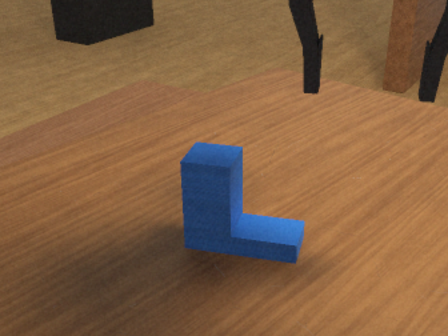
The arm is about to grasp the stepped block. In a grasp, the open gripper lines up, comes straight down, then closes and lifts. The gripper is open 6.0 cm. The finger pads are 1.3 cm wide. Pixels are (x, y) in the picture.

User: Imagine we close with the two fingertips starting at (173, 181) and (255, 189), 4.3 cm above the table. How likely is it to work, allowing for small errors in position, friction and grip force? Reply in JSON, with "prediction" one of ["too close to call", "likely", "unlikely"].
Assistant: {"prediction": "likely"}
